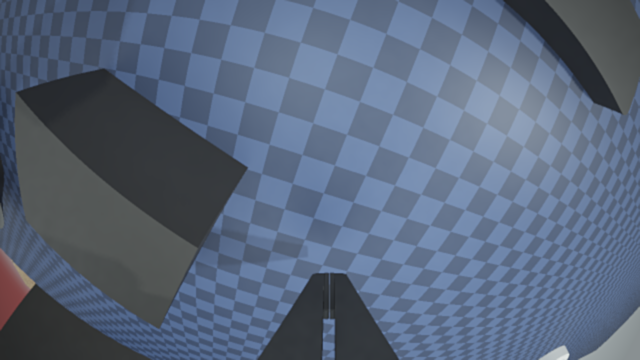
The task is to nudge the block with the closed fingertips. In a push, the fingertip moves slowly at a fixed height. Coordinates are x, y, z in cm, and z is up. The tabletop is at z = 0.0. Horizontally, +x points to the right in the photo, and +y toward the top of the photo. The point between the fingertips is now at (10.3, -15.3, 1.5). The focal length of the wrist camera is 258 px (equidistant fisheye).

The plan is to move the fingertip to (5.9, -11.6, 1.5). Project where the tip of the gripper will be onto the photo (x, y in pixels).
(193, 189)

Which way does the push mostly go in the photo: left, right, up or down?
left

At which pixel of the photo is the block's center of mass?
(114, 197)

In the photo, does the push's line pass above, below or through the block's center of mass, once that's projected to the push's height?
Above it

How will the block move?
It slides, and turns counterclockwise by about 15° (seen from above).

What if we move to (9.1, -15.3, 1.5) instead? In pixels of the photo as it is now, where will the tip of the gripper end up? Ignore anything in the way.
(297, 276)
